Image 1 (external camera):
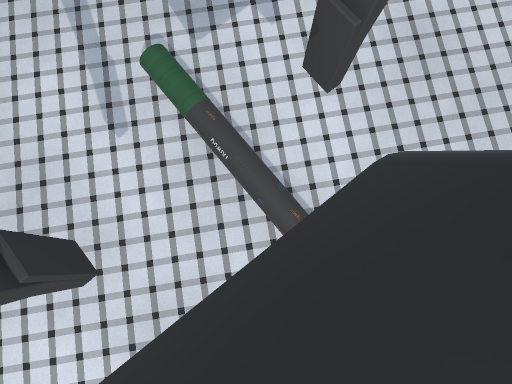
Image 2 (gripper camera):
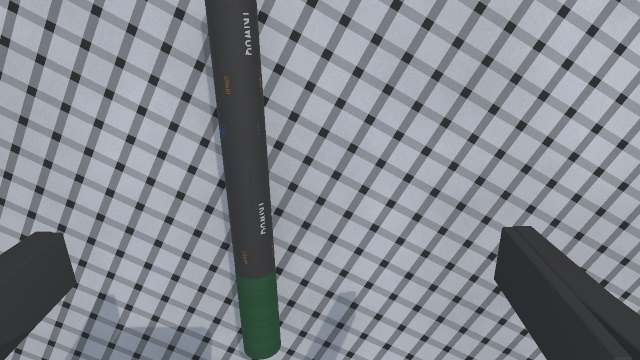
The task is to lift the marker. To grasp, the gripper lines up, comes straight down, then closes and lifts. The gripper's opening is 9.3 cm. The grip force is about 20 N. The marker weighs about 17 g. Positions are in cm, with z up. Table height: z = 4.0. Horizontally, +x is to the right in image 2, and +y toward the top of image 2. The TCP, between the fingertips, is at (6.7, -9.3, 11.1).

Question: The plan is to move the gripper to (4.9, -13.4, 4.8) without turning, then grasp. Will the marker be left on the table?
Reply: No
